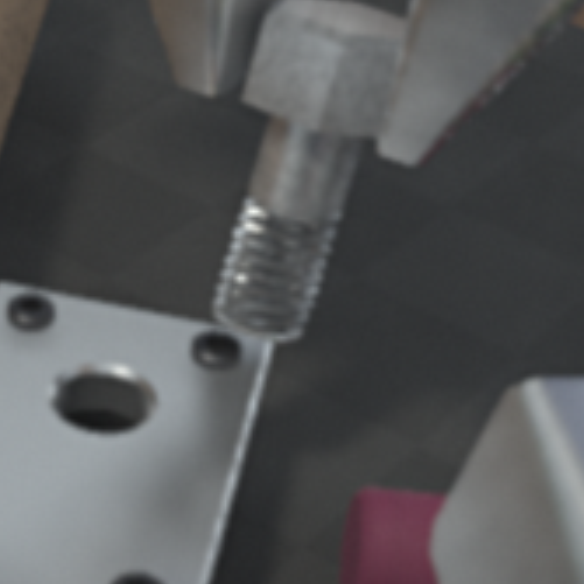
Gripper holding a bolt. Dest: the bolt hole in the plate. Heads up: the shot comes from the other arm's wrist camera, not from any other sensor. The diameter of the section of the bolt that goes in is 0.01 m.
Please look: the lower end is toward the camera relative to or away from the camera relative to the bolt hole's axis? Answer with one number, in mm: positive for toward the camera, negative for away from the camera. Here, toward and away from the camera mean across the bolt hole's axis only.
-10.7

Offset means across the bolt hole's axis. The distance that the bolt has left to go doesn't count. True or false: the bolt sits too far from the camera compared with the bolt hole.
True

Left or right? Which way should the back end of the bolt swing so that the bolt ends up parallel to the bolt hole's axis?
left

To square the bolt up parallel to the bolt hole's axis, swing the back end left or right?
left

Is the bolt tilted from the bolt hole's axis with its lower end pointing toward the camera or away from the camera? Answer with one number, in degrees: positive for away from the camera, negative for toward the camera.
-15.4

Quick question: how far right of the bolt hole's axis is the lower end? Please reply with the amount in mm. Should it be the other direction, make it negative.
14.8

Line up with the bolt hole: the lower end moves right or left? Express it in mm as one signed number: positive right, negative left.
-14.8

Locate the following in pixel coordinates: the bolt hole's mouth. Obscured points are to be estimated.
(102, 398)

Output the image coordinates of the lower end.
(256, 322)

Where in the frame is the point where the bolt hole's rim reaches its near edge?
(96, 430)

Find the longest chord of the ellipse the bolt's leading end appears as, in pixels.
91 px

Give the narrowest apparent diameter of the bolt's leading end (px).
32 px

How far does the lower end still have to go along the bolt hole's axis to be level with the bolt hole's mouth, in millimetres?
4.6 mm

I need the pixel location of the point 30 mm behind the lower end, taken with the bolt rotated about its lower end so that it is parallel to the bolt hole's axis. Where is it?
(304, 74)

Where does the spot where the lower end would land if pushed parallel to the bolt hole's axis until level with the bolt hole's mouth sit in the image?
(250, 356)
